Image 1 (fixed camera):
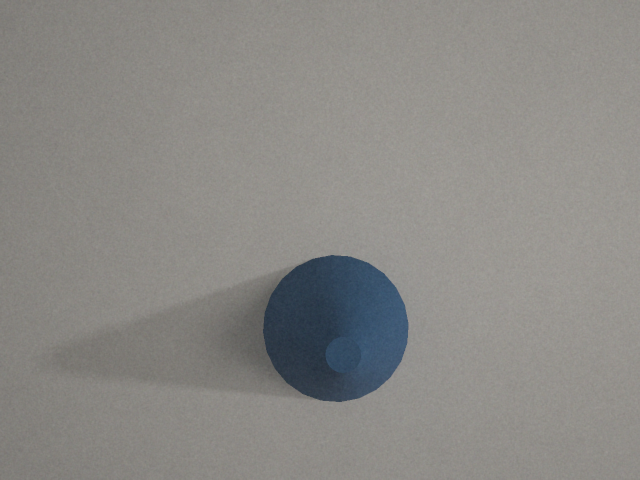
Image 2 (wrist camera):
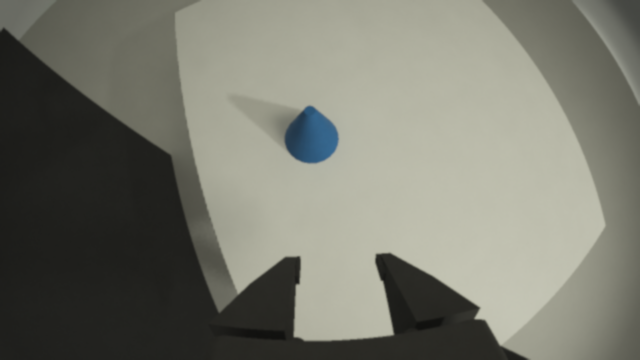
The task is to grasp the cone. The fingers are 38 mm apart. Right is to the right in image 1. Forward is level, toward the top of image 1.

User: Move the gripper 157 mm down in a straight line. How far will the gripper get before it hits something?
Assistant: All the way
